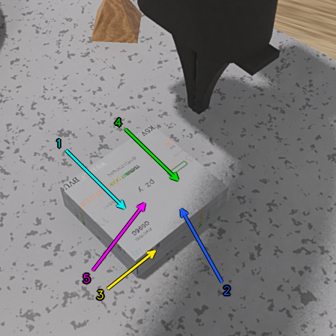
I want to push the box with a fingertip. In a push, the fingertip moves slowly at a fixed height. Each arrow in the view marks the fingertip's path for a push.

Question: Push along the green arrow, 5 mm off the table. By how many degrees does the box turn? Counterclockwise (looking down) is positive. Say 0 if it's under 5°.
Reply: -34
